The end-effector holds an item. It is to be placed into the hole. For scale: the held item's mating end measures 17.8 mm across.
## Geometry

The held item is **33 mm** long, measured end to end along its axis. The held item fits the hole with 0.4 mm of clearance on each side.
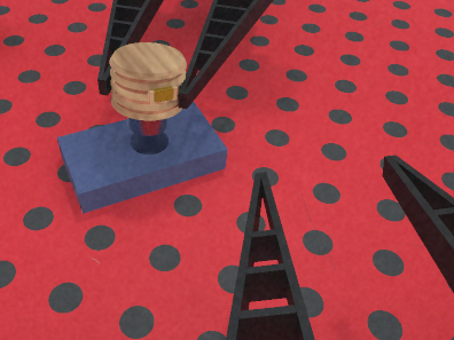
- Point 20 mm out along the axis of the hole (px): [148, 108]
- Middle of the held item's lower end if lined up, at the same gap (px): [148, 120]
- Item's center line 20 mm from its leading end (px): [148, 85]
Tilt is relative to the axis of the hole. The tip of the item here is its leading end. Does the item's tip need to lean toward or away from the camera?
It needs to lean away from the camera.
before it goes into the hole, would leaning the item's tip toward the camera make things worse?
yes
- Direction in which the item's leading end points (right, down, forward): [-0.07, 0.77, 0.63]
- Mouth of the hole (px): [149, 141]
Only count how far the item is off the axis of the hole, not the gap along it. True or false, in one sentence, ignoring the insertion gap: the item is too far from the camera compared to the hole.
False, it is not too far from the camera.
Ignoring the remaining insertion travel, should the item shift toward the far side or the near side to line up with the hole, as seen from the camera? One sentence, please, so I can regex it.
It should shift toward the far side.
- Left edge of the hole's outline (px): [129, 141]
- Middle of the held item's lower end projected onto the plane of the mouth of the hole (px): [148, 145]
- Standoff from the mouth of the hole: 12.7 mm
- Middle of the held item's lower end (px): [147, 125]
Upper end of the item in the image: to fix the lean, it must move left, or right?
left
